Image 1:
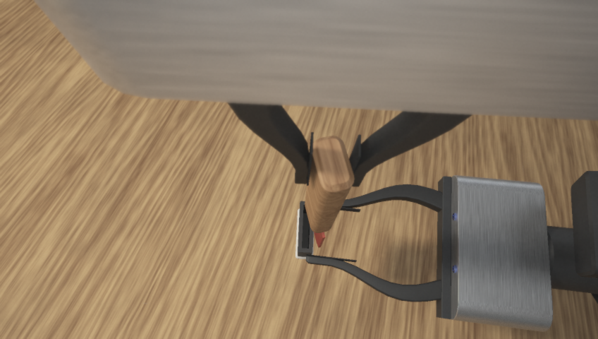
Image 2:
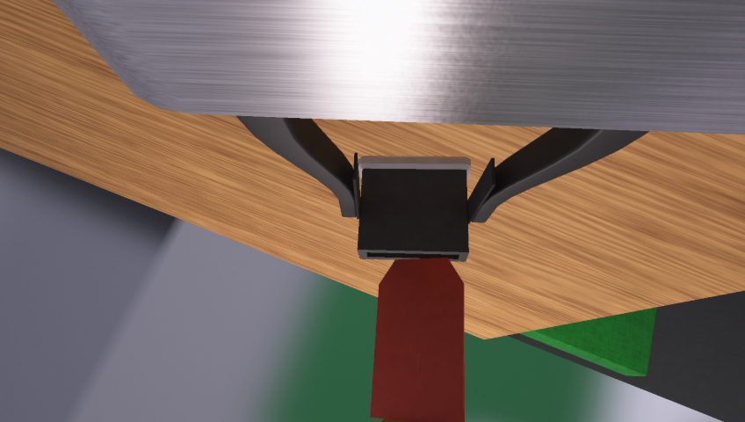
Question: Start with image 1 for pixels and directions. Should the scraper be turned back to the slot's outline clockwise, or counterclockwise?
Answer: clockwise
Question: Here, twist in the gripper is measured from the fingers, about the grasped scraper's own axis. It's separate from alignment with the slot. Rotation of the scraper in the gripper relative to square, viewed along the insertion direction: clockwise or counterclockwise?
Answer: Counterclockwise
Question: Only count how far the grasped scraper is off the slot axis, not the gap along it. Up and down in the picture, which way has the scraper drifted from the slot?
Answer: Down
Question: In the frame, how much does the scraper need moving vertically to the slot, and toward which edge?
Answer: 3 mm, toward the top edge
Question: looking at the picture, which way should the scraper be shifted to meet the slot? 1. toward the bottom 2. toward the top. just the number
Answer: 2
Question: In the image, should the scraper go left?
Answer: Yes
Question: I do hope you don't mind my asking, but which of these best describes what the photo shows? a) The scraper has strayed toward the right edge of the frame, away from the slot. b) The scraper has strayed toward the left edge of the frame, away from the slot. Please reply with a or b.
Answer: a
